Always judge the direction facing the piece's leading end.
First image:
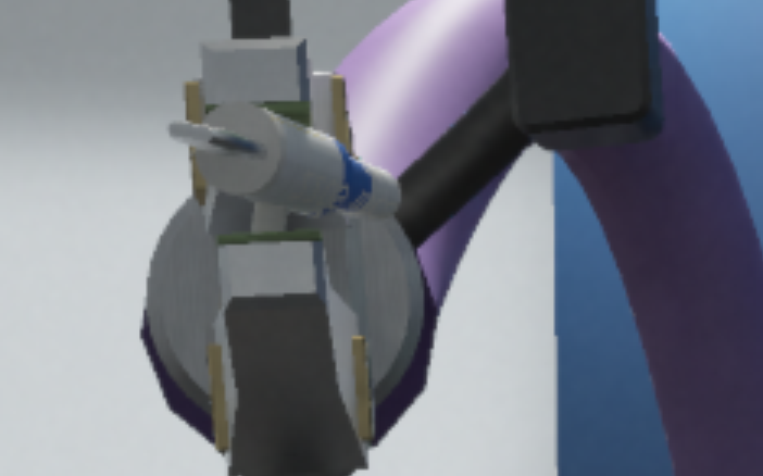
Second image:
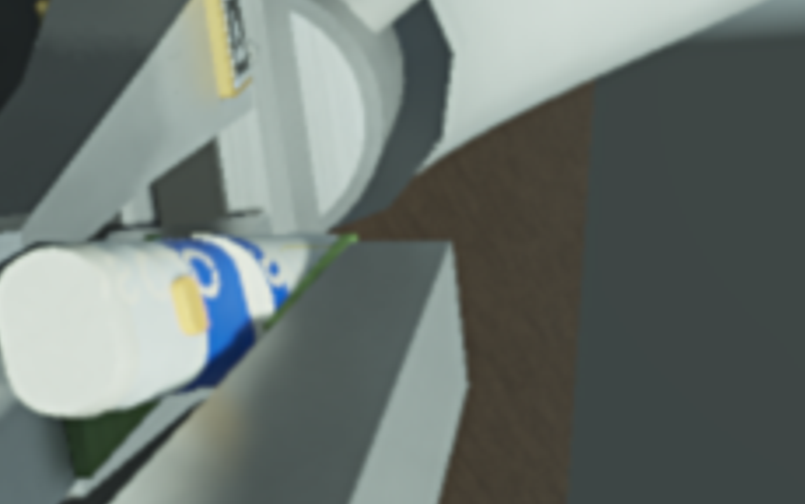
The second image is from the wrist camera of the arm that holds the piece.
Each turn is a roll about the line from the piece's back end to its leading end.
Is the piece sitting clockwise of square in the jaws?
yes
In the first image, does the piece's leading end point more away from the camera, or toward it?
toward
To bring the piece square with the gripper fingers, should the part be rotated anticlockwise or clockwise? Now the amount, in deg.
anticlockwise, 16 deg
